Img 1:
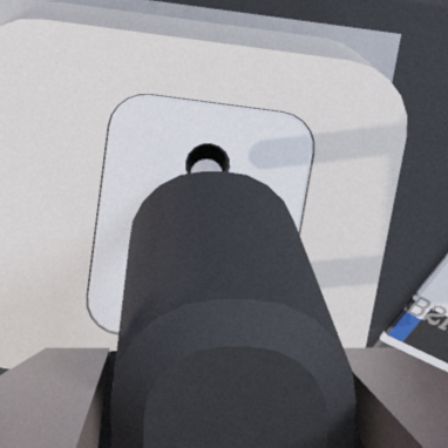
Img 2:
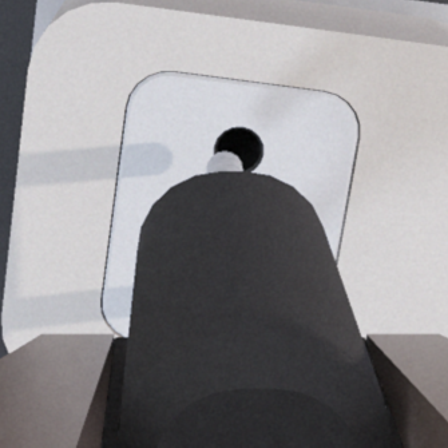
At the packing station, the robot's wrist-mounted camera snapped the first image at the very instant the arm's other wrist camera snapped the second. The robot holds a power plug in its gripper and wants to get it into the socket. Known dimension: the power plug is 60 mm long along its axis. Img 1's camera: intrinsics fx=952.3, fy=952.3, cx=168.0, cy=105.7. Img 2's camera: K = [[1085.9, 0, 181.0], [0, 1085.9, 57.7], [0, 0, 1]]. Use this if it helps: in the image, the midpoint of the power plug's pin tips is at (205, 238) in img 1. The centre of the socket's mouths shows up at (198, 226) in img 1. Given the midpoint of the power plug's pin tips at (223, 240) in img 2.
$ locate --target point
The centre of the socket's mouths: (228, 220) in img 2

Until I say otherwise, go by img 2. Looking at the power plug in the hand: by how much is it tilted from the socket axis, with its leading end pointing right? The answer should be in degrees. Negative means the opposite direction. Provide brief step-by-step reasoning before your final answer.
Leading end at (223, 240)
30 mm back along its center line: (235, 357)
If it were straight, that would be at (235, 357)
The difference has a component of 0.0 px left
At about 10.26 px/mm, that's 0.0 / 10.26 = 0.0 mm
Its back end leans asin(0.0 / 30) = 0° that way
=> 0
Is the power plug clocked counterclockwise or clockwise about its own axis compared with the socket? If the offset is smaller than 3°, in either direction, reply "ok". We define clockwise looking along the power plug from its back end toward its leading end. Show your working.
Across its leading end, its midline runs from (206, 240) to (240, 240)
Matched to the socket, that would run from (206, 238) to (240, 242)
So it's rolled about 8° counterclockwise
=> Counterclockwise
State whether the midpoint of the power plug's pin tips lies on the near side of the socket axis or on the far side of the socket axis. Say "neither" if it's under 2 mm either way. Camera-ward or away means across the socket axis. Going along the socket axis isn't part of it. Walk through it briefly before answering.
Img 2: leading end at (223, 240), socket at (228, 220)
Img 1: leading end at (205, 238), socket at (198, 226)
Let g be the gap along the axis, d the offset away from img 2's camera, and s the offset to the right in img 2
s ≈ -0.9 mm
In img 2 it looks 2.4 mm out along the axis: 0.36 g + 0.93 d + 0.01 s = 2.4
In img 1 it looks 1.8 mm out along the axis: 0.34 g - 0.94 d + 0.02 s = 1.8
Solving: g = 6.0 mm, d = 0.3 mm
=> neither
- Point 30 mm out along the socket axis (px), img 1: (206, 313)
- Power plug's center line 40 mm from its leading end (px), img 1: (220, 378)
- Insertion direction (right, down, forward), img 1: [0.00, -0.22, 0.98]
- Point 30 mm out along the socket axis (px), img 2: (240, 325)
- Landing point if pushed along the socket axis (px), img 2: (221, 222)
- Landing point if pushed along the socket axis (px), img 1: (204, 224)
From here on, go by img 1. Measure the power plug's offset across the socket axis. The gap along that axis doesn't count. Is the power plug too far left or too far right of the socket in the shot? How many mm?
Right, 0.9 mm
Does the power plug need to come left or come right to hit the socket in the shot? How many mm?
Left, 0.9 mm
